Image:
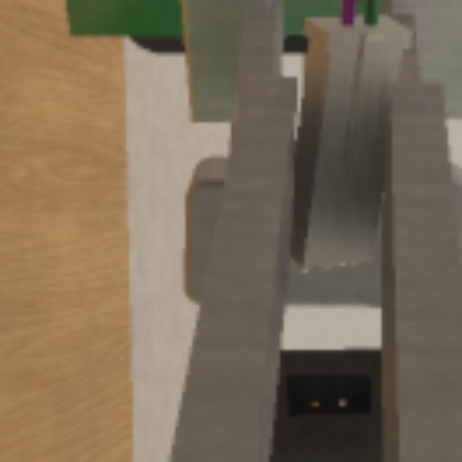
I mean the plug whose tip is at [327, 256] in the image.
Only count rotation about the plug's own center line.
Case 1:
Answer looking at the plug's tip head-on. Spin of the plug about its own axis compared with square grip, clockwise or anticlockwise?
clockwise
